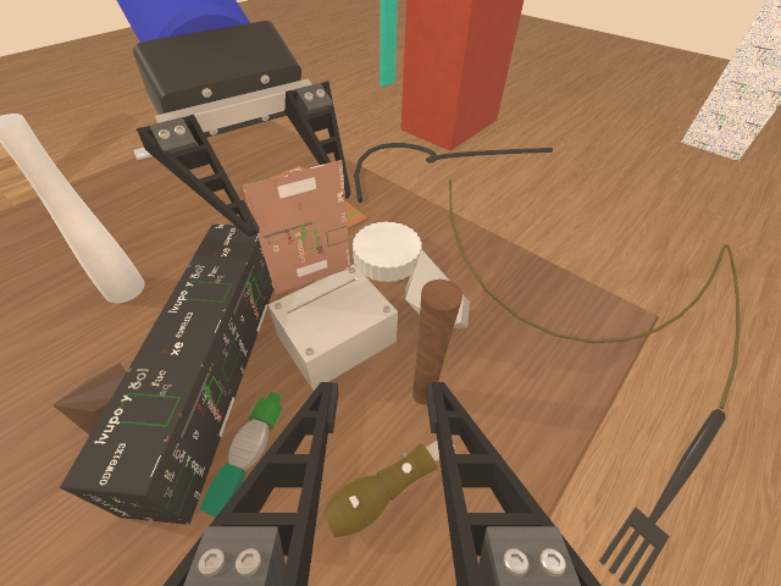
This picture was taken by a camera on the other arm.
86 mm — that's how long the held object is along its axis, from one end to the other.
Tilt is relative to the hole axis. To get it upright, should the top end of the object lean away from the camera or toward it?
away
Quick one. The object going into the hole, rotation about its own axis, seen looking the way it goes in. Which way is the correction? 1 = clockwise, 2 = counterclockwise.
2
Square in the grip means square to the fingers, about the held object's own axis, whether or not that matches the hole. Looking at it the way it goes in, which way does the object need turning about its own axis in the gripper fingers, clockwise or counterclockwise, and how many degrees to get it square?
9° counterclockwise
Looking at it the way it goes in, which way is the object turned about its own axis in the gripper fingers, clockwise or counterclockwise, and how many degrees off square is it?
9° clockwise
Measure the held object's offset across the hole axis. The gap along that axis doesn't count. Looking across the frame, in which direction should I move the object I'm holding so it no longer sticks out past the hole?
To the right.
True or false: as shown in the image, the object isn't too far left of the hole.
False
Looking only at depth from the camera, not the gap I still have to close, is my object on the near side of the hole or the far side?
It's on the far side.
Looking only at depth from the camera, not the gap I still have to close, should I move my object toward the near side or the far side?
Toward the near side.
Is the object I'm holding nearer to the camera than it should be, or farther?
It's farther than it should be.
